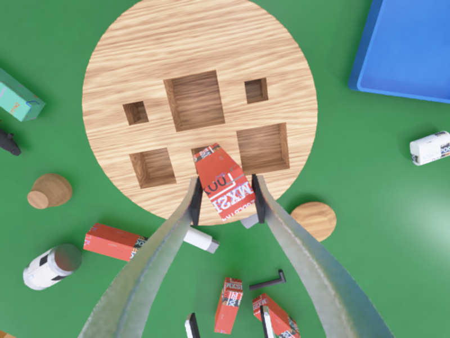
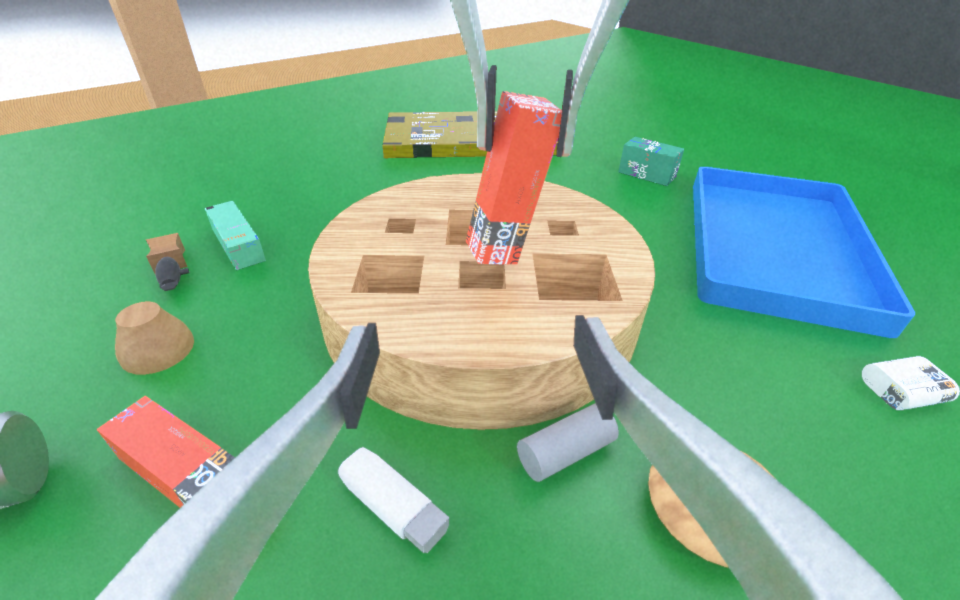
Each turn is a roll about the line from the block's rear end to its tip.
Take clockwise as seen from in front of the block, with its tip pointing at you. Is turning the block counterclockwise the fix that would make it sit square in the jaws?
Yes
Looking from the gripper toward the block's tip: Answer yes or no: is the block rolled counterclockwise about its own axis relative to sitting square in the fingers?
Yes
